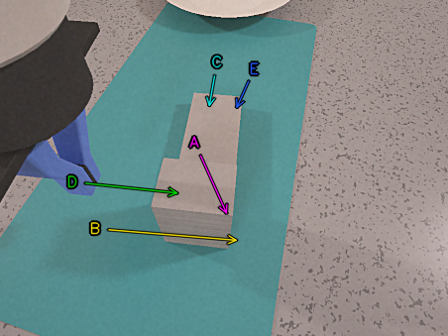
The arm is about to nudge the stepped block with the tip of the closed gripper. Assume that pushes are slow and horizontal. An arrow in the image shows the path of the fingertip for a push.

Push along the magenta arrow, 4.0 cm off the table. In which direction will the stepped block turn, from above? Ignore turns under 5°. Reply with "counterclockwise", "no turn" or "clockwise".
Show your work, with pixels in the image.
The push goes from [200, 155] to [226, 212].
In the image, it goes mostly down.
The center of mass is at [204, 175]. Projected to the push's height, it's at [203, 161].
The push's line passes through the center of mass.
Pushing down, through the center of mass, slides it with almost no turn.
Answer: no turn
